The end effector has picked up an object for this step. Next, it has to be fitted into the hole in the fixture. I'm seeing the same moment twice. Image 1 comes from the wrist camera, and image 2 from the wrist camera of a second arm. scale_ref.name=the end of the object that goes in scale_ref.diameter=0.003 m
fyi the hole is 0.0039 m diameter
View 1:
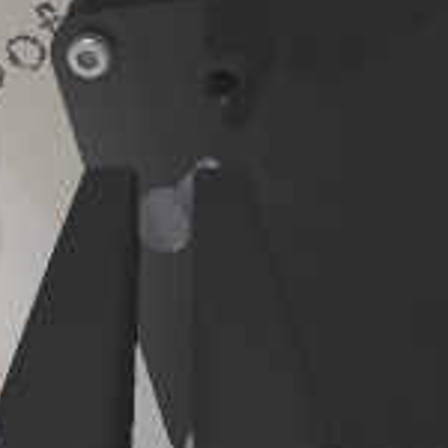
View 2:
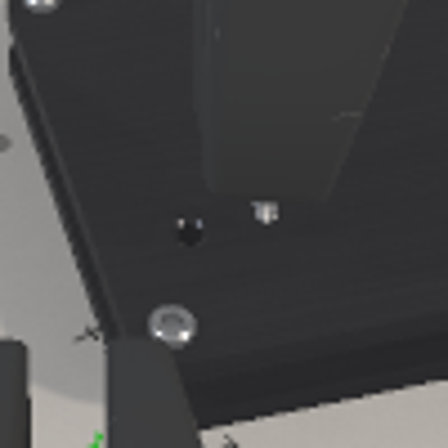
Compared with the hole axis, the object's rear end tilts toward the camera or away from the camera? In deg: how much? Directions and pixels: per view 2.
Can't tell exactly from this view: somewhere between 41 deg toward and 3 deg away. A closer look or another angle would help.

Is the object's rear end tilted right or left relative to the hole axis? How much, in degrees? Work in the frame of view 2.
Unclear from this view: somewhere between 18 deg left and 33 deg right. A closer look or another angle would help.

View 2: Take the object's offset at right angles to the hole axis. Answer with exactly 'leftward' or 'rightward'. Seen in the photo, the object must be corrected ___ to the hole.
leftward
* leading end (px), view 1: (210, 168)
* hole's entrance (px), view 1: (222, 85)
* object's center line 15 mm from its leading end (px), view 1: (165, 219)
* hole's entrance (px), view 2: (189, 232)
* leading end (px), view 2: (266, 213)
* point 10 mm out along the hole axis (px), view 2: (192, 175)
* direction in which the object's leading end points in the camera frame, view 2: [0.14, 0.62, 0.77]
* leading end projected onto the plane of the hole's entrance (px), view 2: (264, 236)
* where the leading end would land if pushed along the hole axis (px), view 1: (214, 150)

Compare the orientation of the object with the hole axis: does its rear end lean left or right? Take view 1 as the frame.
left

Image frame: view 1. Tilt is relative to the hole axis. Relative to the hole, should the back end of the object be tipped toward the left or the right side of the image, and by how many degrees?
Toward the right side, 14 degrees
